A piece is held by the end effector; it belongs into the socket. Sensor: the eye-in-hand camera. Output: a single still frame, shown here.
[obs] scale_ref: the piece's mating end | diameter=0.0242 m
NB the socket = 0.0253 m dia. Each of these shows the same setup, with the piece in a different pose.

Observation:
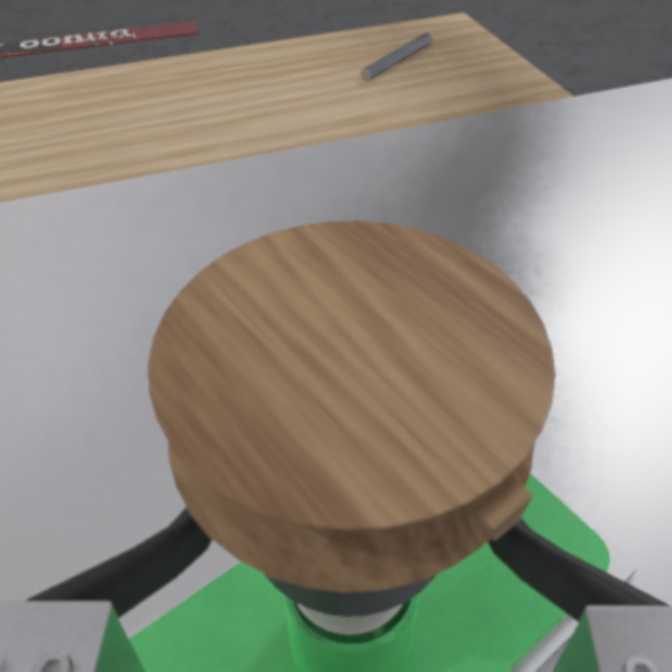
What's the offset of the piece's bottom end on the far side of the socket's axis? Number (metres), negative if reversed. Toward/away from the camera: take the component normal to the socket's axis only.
0.000

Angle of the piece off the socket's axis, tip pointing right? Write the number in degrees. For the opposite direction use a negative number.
0

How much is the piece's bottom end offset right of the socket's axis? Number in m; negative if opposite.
0.000

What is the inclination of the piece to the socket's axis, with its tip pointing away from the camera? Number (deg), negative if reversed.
0
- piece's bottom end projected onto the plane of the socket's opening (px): [350, 577]
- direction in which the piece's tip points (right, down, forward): [-0.02, 0.74, 0.67]
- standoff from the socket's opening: 0.002 m

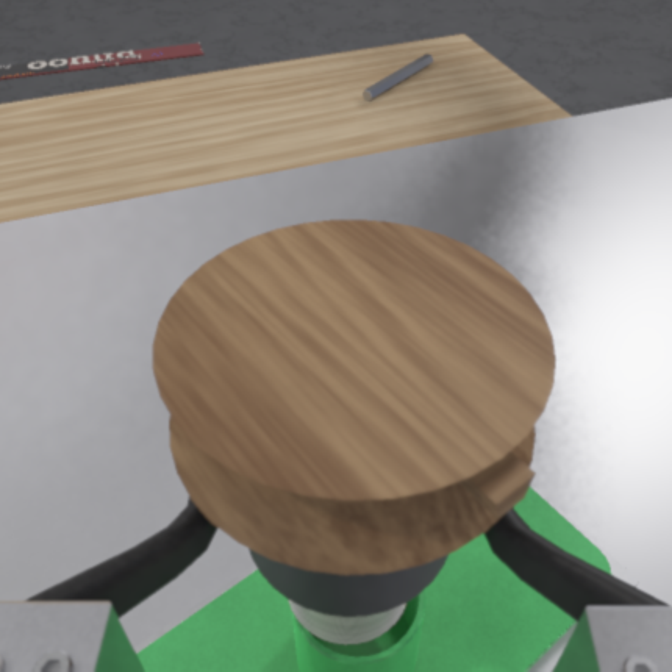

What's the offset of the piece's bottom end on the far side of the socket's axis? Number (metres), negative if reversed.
-0.002

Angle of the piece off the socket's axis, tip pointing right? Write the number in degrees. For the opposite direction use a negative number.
-1

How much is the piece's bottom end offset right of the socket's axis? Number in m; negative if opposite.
-0.002

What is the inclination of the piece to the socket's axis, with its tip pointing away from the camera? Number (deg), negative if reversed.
-2
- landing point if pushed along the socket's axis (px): [347, 600]
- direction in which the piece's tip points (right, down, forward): [-0.03, 0.78, 0.62]
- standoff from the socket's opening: 0.007 m

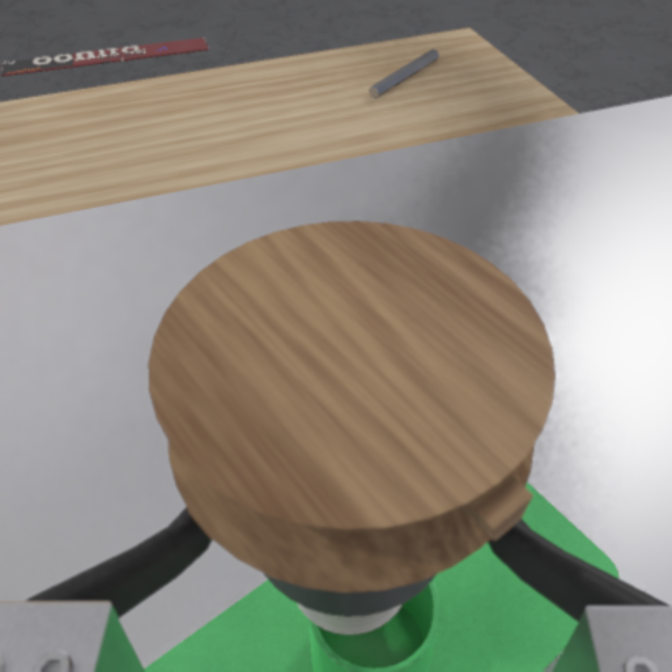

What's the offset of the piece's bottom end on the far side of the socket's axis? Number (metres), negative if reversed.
0.001

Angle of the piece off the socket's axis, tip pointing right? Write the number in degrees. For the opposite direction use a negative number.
0

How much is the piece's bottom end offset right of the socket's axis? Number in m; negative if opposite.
-0.005

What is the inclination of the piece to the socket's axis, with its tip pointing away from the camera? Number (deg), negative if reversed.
0
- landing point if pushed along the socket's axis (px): [349, 598]
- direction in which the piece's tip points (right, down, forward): [-0.02, 0.74, 0.67]
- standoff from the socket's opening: 0.011 m
